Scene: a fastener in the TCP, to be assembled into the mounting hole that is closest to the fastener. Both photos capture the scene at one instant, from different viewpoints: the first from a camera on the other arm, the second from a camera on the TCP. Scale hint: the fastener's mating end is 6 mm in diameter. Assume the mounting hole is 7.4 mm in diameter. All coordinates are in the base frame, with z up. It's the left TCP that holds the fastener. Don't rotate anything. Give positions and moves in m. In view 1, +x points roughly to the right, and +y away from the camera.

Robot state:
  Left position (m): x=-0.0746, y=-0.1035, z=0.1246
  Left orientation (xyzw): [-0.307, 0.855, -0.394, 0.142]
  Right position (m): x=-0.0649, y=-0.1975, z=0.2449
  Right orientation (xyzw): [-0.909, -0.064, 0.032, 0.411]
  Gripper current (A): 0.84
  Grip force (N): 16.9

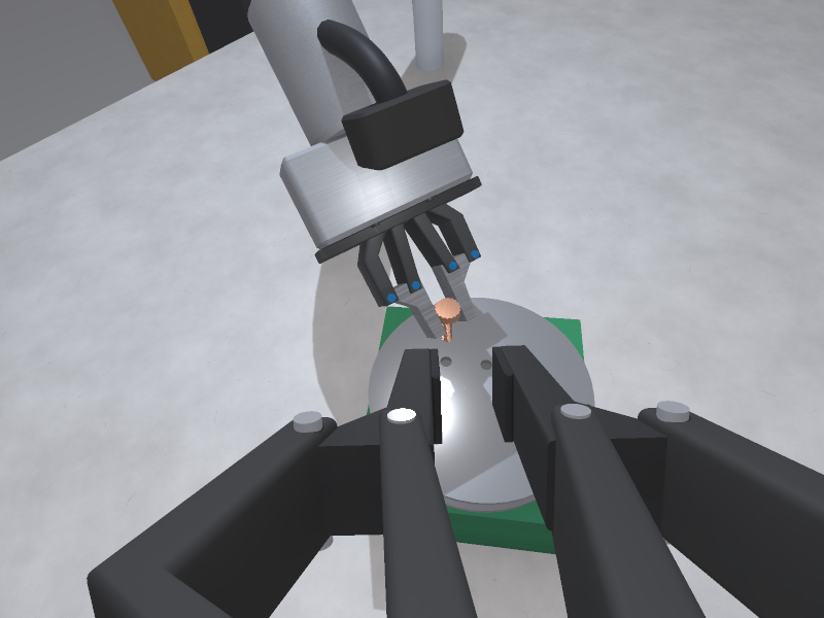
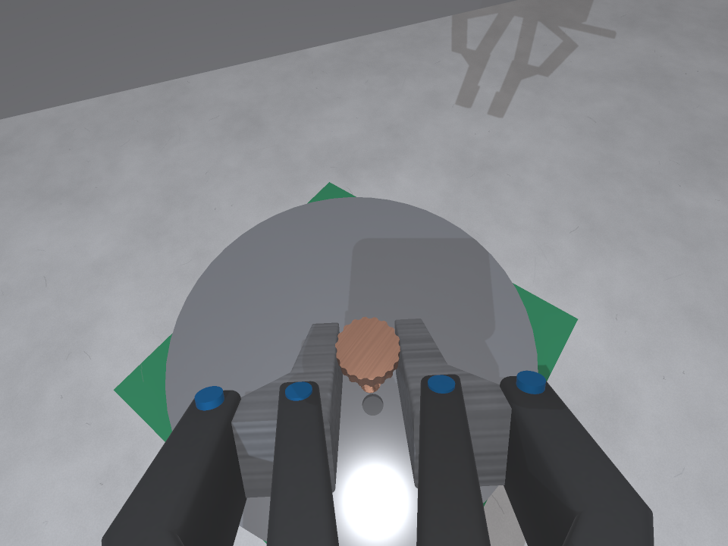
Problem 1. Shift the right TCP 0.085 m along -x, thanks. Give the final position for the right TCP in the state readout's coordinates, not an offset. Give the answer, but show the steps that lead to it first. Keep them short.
Now at x=-0.0649, y=-0.1975, z=0.2449
Move by x=-0.0850, y=0.0000, z=0.0000
x: -0.0649 - 0.0850 = -0.1499
y: -0.1975 + 0.0000 = -0.1975
z: 0.2449 + 0.0000 = 0.2449
=> x=-0.1499, y=-0.1975, z=0.2449
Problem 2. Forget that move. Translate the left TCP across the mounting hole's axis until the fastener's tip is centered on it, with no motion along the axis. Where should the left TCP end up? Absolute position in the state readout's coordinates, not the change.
x=-0.0751, y=-0.1038, z=0.1246
